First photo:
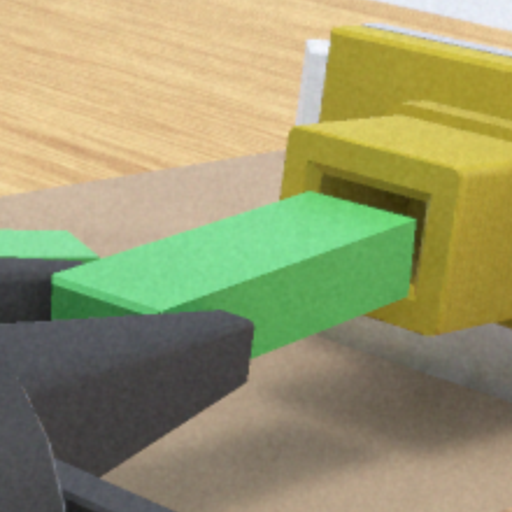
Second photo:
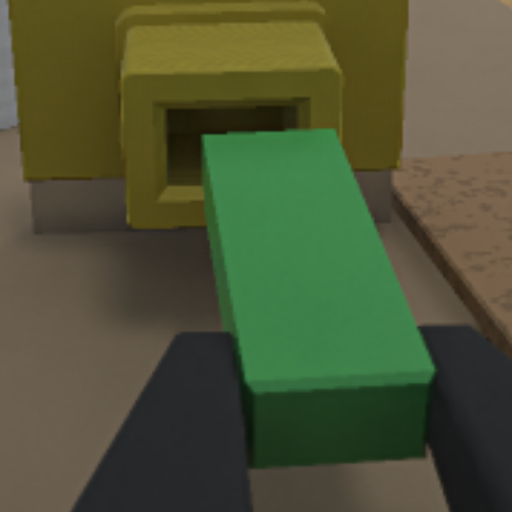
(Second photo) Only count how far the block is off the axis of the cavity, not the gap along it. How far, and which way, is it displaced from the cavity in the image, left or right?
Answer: 4.8 mm right

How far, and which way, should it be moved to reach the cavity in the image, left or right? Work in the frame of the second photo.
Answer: 4.8 mm left

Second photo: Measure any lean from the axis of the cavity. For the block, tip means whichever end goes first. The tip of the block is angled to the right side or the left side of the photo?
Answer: It is angled to the left side.

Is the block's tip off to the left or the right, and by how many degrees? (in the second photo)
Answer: The left, 2°

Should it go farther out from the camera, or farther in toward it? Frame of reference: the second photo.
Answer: Farther in toward the camera, 0.9 mm.

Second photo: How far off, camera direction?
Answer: 0.9 mm too far from the camera.

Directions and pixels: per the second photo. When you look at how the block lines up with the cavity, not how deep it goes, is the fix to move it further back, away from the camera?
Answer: No

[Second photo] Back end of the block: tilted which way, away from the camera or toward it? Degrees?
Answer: Away from the camera, 6°
